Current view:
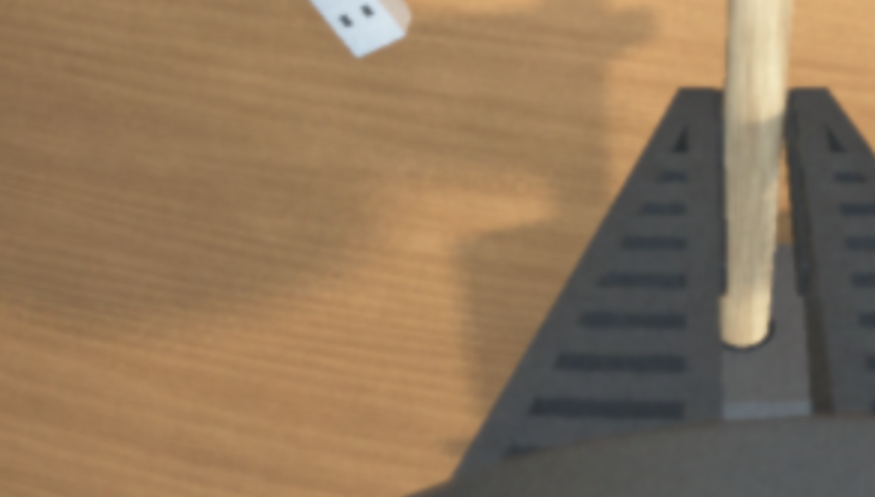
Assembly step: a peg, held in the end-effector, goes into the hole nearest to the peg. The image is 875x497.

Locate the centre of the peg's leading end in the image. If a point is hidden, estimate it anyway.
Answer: (740, 325)
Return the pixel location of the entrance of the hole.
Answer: (740, 326)
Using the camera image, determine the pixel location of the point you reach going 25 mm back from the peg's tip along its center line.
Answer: (749, 189)
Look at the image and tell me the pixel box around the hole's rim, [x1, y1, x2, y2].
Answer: [706, 301, 774, 351]
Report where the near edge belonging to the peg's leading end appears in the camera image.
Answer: (739, 345)
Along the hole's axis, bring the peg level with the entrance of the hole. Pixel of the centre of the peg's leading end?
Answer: (740, 331)
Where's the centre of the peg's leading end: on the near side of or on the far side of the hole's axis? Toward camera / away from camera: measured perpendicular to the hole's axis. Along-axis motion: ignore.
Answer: Near side
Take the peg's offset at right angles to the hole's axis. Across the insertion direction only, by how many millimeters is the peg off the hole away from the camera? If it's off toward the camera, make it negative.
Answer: -1 mm
